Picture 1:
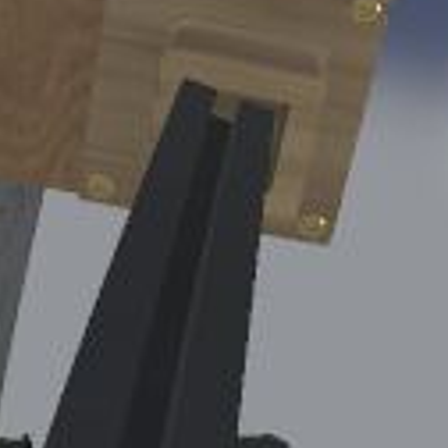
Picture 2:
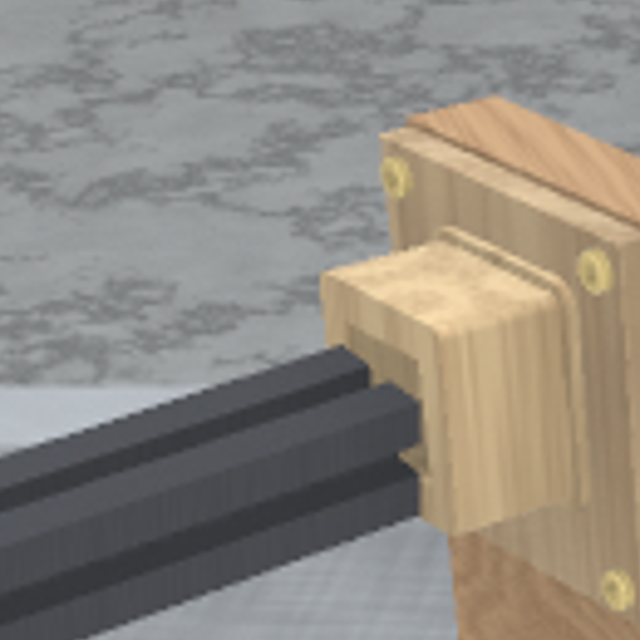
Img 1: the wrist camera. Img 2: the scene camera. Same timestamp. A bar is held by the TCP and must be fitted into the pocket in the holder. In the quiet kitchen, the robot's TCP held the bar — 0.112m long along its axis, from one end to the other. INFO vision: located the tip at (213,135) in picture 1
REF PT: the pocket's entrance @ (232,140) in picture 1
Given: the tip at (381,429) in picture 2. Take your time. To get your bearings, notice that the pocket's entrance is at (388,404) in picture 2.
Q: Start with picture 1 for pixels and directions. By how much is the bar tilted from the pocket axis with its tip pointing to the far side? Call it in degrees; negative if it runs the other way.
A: -3
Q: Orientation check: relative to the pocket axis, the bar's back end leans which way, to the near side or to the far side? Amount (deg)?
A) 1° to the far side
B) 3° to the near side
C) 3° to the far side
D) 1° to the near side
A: C
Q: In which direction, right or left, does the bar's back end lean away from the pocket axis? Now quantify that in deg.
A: 1° left
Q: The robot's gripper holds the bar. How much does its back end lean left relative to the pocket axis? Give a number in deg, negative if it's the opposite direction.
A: 1
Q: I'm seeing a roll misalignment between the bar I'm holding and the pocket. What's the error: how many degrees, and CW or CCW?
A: 10° CW
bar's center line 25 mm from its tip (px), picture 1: (199,188)
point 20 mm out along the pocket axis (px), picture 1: (226,177)
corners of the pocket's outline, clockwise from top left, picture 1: (192,85), (290,104), (270,193), (176,175)
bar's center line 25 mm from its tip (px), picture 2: (240,479)
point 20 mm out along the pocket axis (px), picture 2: (271,438)
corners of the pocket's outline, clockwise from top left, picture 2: (345,321), (418,360), (431,486), (359,445)
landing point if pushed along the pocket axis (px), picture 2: (388,427)
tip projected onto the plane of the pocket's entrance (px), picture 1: (213,133)
